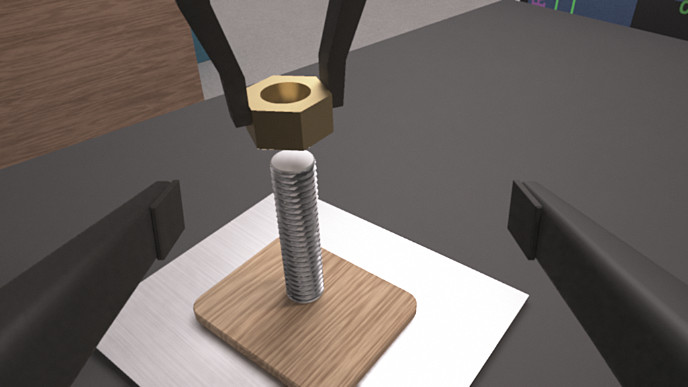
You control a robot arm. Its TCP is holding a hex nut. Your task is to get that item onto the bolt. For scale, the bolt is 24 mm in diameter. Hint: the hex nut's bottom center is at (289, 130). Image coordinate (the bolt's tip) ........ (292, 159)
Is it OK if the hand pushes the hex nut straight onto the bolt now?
Yes. It's lined up and straight, so slide it straight on.
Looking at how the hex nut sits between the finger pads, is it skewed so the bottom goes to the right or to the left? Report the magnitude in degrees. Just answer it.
0°
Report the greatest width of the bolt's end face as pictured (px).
42
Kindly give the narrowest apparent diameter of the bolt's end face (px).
22
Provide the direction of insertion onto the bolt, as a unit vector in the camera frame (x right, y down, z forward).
[0.02, 0.81, 0.58]
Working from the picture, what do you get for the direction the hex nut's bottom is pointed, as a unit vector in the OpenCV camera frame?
[0.03, 0.81, 0.58]
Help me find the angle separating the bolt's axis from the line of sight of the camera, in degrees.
58
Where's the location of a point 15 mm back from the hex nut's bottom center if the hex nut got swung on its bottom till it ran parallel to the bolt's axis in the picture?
(286, 102)
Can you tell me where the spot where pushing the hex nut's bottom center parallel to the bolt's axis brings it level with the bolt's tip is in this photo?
(292, 159)
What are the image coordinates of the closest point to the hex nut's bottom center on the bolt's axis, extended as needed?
(289, 130)
